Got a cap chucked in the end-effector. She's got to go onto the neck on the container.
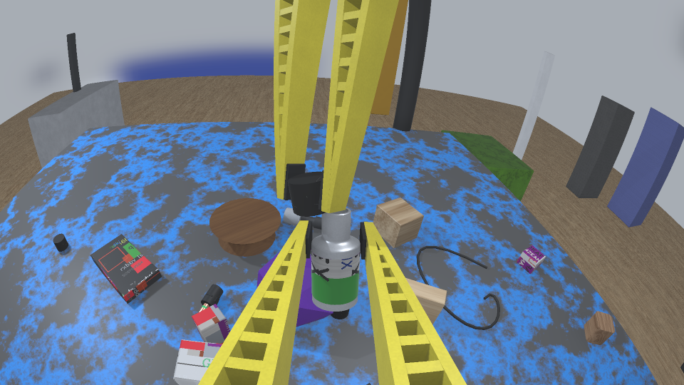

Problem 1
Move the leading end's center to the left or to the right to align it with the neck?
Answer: Right

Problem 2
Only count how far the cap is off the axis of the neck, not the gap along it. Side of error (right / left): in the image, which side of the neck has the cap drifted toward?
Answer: Left

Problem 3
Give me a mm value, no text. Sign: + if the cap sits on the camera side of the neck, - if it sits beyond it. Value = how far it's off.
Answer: 4.6

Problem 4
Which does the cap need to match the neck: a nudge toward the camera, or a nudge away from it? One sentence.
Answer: It needs a nudge away from the camera.

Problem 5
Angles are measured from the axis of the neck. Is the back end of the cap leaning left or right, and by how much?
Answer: Left, 9°

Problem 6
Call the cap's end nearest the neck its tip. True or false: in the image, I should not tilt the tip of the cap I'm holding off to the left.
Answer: False

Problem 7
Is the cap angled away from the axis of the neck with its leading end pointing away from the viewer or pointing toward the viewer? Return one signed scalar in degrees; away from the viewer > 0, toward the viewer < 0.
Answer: 5
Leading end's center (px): [313, 208]
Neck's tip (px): [336, 210]
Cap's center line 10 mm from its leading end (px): [309, 186]
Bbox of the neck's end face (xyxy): [321, 206, 351, 214]
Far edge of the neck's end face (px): [336, 206]
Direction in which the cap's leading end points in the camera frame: [0.12, 0.94, 0.32]
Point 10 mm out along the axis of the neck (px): [336, 188]
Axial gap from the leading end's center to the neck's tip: 2.1 mm
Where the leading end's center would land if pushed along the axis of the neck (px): [313, 213]
